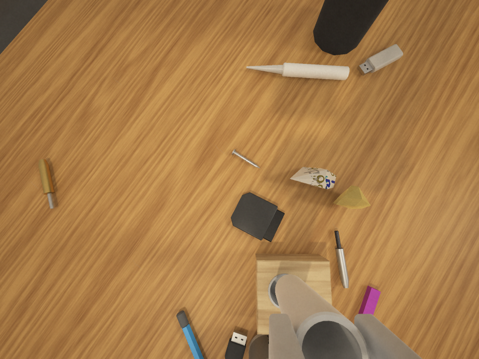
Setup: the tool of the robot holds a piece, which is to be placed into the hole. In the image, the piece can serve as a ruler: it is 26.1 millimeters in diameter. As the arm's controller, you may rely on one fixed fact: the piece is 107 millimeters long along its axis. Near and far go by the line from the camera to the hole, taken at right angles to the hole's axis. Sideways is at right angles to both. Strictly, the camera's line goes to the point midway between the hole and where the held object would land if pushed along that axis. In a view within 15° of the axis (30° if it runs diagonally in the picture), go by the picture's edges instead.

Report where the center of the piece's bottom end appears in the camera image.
[290, 291]

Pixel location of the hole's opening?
[285, 291]

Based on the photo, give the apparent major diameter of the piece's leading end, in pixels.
35 px

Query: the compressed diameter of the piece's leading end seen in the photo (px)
31 px

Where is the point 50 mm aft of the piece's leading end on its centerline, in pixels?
[301, 308]

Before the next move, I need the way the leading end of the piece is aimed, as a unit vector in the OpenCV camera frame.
[0.10, 0.29, 0.95]

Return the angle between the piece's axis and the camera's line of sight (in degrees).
12.5 degrees

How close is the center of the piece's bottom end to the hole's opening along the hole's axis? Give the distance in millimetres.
14.2 mm

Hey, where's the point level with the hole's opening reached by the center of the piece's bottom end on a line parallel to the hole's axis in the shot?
[287, 285]

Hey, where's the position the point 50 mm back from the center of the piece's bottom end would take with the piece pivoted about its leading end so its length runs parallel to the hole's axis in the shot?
[308, 323]

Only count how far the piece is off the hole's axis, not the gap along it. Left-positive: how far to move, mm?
4.6 mm

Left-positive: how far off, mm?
-4.6 mm

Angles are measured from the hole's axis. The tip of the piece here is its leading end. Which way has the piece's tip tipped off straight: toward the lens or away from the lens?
Away from the lens, by 9.9°.

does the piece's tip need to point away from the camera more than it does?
no

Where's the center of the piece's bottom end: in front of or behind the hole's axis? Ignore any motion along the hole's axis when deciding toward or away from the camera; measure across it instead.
in front

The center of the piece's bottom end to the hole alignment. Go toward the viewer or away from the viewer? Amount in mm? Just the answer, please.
away, 4.1 mm

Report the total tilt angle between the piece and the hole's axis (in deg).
9.9 degrees
